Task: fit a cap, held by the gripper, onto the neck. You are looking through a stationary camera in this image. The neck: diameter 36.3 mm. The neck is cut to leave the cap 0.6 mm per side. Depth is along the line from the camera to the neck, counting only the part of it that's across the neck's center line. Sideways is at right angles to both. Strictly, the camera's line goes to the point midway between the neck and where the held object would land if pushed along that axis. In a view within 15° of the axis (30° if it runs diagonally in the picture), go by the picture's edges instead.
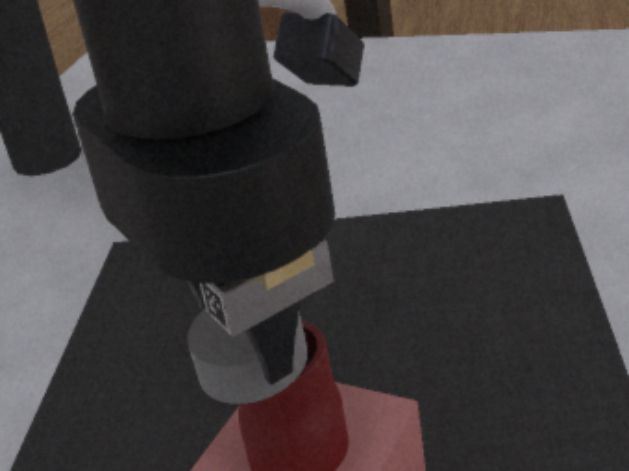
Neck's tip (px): (278, 351)
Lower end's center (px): (253, 362)
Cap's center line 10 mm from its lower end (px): (248, 342)
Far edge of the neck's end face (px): (271, 322)
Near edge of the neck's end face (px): (285, 382)
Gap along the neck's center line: 0.1 cm
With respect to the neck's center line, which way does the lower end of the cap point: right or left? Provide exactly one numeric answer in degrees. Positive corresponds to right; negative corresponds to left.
1
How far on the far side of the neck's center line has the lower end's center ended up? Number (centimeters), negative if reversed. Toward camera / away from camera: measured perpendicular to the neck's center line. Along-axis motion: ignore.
-0.3
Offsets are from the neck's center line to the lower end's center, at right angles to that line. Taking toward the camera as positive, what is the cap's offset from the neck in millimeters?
3 mm
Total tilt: 1°
